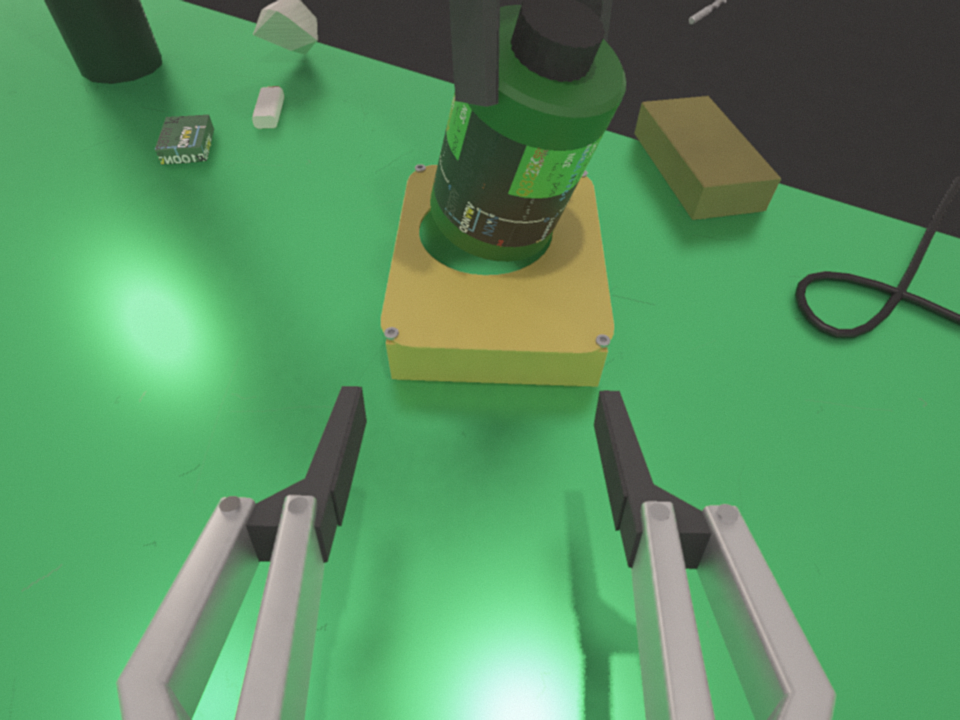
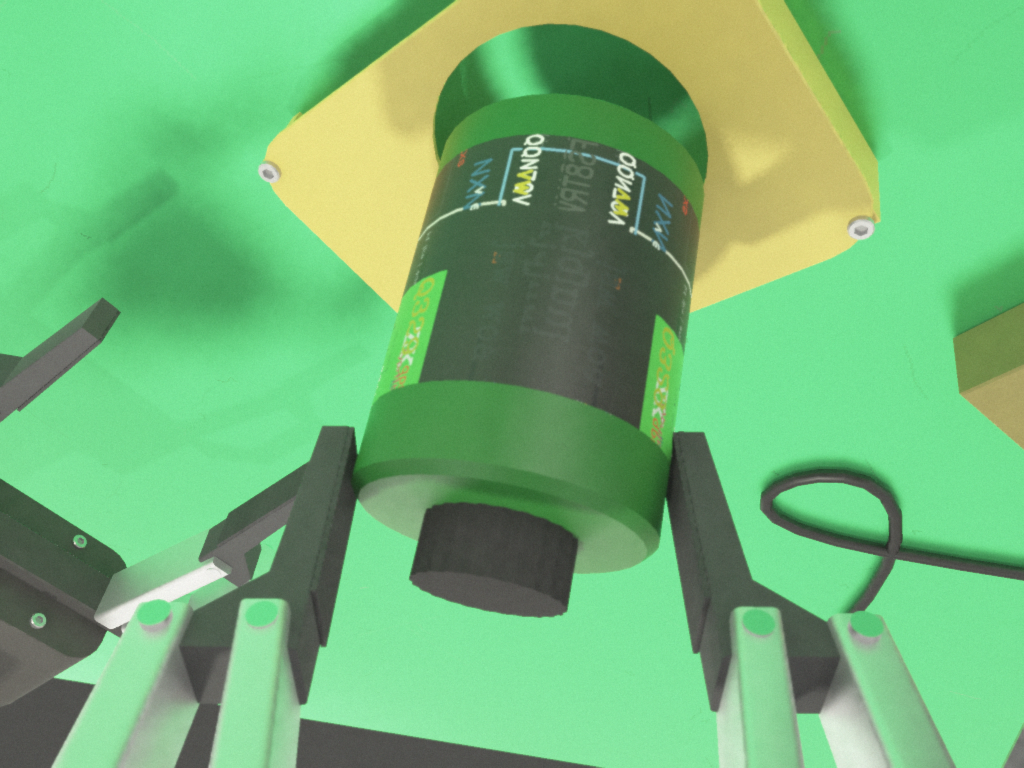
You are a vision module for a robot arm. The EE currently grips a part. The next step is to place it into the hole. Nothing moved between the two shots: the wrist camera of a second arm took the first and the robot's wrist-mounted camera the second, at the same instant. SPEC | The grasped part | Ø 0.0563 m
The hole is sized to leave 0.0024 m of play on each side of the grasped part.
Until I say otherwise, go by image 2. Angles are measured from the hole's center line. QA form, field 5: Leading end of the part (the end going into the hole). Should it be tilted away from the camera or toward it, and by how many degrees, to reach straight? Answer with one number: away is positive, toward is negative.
15°

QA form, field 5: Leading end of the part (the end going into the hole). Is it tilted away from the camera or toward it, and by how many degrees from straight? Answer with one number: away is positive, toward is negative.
-15°

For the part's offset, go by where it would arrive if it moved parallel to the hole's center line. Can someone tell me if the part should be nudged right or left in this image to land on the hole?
It should be nudged left.

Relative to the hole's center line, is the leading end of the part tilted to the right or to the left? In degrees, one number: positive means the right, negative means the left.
-5

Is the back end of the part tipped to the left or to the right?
right
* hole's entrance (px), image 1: [485, 229]
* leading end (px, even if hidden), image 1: [491, 213]
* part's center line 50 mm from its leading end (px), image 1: [525, 122]
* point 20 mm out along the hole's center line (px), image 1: [486, 191]
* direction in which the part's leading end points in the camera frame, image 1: [-0.24, 0.47, 0.85]
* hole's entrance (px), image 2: [566, 157]
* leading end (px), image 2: [572, 181]
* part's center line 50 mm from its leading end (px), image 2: [529, 389]
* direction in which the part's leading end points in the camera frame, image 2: [0.19, -0.89, 0.42]
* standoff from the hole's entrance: 7 mm
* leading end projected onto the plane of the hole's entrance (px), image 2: [578, 161]
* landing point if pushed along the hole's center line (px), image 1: [490, 227]

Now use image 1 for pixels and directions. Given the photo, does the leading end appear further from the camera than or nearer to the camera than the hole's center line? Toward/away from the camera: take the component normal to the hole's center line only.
further

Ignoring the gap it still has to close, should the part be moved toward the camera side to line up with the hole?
Yes
